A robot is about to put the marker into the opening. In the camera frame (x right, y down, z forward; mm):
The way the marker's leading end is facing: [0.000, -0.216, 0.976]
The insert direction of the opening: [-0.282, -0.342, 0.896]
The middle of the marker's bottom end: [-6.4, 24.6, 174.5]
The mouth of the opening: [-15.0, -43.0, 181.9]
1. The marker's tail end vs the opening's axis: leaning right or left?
Left
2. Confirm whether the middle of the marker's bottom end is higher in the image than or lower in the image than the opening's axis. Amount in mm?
Lower, 61 mm
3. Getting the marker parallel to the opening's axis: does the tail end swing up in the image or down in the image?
Down
